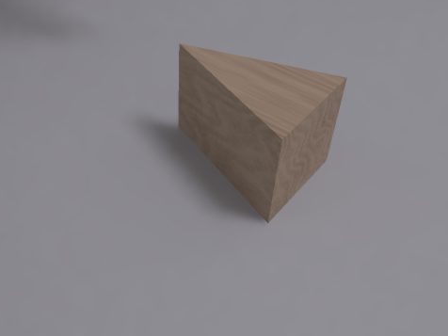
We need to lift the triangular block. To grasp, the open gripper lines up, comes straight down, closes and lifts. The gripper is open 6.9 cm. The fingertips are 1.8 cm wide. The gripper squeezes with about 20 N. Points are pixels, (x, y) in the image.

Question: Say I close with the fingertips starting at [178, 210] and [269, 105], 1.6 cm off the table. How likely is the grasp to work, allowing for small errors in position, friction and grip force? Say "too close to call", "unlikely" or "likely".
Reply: likely
